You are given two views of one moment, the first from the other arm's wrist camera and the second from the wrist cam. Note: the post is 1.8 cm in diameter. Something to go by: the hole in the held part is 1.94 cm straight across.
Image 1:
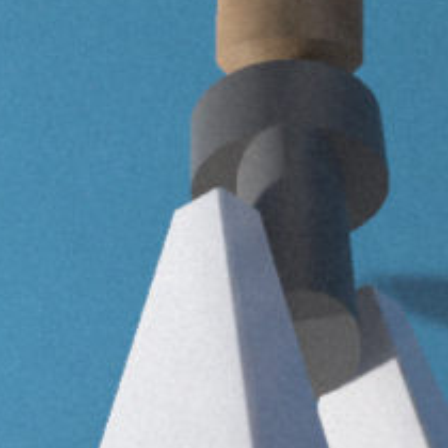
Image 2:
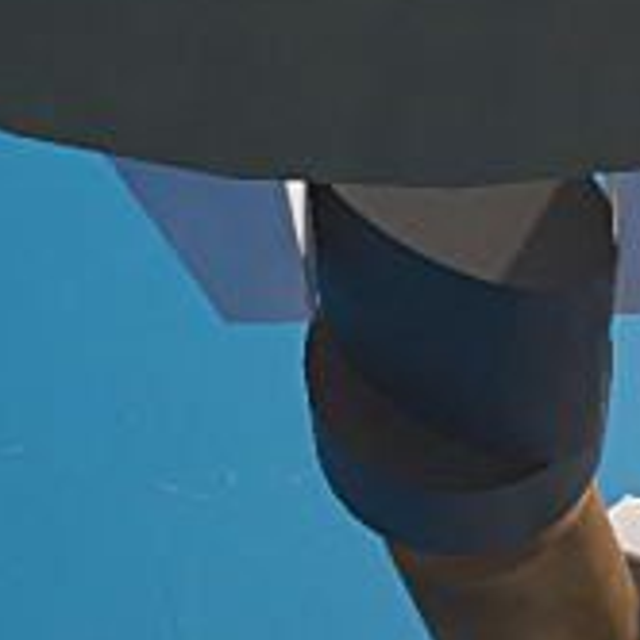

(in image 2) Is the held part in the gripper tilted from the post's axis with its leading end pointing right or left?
left
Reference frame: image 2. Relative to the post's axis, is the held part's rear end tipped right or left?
right
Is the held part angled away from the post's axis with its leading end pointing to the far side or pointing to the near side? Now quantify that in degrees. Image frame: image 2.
23 deg to the far side
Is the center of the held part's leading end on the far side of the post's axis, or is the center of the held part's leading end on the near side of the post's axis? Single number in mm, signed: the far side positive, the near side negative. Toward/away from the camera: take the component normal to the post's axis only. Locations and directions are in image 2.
0.2
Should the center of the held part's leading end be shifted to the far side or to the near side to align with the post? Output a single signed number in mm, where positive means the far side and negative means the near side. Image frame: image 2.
-0.2
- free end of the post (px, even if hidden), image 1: [290, 77]
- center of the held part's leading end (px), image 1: [285, 124]
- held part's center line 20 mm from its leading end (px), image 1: [295, 262]
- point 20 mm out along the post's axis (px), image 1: [290, 240]
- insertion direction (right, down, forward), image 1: [0.00, -0.99, 0.12]
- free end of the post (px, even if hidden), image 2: [477, 484]
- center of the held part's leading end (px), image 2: [459, 427]
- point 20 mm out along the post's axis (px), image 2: [392, 290]
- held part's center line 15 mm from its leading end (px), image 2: [457, 318]
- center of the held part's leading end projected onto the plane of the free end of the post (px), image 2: [482, 480]
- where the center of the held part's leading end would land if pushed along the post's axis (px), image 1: [285, 77]
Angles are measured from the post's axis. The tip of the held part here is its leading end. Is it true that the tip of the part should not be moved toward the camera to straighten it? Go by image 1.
No
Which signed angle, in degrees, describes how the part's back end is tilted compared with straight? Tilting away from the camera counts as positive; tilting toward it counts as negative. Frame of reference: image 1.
-26°
